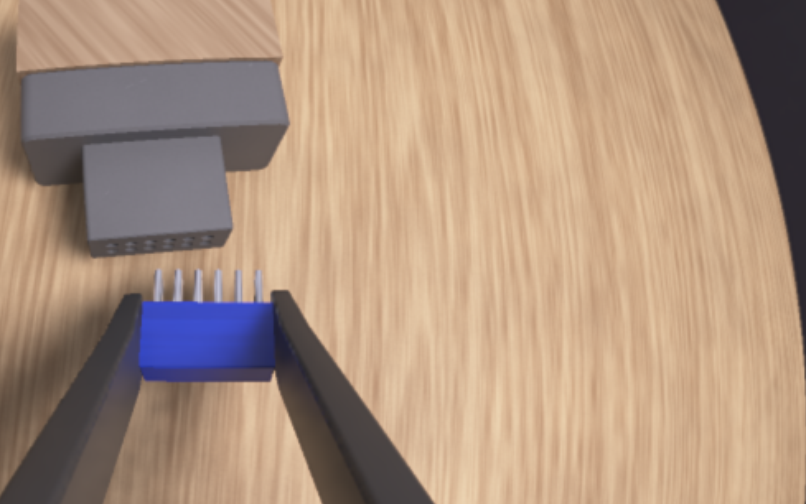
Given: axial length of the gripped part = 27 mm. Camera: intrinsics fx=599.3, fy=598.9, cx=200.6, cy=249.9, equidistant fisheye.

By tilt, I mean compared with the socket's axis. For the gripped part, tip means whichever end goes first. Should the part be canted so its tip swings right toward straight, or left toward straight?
Left

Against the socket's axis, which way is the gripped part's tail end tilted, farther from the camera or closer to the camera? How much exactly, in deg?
closer, 15°

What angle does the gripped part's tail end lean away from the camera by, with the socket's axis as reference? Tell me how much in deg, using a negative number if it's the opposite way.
-15

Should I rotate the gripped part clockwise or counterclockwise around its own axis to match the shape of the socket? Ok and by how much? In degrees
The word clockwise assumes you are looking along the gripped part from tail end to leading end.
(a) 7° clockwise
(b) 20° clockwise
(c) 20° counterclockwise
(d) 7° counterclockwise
a

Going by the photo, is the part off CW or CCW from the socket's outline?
It's off 7° CCW.

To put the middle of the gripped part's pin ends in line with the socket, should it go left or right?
left

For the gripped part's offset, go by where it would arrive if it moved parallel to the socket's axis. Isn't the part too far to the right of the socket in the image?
Yes
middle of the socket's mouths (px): (159, 244)
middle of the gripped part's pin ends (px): (208, 276)
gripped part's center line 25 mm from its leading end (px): (207, 368)
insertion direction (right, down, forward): [-0.12, -0.96, 0.26]
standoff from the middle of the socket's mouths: 11.0 mm
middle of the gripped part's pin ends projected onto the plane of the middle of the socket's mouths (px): (203, 235)
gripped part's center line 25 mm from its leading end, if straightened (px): (220, 372)
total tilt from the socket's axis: 17°
